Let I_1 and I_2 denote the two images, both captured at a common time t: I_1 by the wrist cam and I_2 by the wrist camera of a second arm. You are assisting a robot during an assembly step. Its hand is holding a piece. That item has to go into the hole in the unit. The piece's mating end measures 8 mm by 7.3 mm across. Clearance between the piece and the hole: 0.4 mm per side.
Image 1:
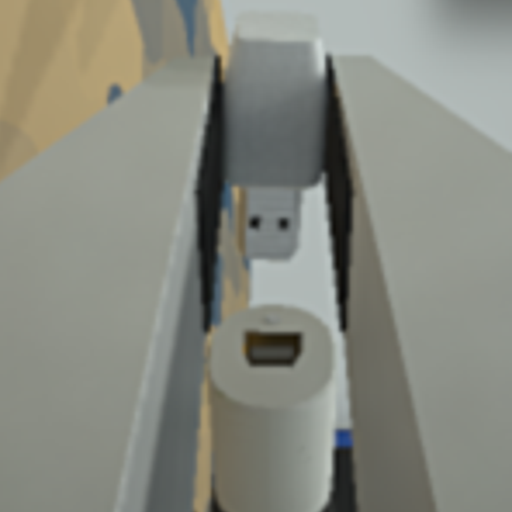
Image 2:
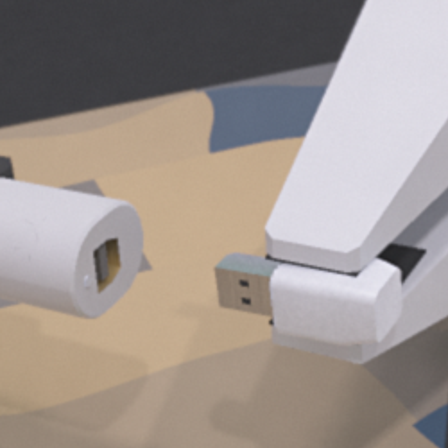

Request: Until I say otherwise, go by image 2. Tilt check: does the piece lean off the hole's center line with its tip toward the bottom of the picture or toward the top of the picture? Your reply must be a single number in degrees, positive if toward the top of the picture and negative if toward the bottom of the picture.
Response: -2
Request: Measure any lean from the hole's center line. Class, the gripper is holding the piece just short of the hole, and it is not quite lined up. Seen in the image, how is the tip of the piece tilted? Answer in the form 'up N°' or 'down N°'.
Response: down 2°
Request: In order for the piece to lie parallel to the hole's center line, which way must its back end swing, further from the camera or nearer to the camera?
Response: Further
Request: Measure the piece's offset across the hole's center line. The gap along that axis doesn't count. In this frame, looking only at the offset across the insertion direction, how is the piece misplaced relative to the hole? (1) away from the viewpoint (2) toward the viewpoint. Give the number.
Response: 1
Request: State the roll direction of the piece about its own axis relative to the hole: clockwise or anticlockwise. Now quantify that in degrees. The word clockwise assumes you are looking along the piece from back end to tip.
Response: Anticlockwise, 2°
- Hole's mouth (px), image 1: (272, 348)
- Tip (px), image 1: (267, 245)
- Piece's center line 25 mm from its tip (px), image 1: (276, 66)
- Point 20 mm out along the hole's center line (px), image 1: (271, 238)
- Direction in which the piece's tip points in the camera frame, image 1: [-0.04, 0.93, 0.36]
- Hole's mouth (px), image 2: (107, 262)
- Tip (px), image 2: (226, 276)
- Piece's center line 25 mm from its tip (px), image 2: (360, 300)
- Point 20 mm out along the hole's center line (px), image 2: (205, 283)
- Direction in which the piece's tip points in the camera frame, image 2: [-0.83, -0.19, 0.52]
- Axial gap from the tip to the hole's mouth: 21.8 mm
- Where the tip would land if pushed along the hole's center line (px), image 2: (119, 254)
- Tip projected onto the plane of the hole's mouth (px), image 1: (268, 367)
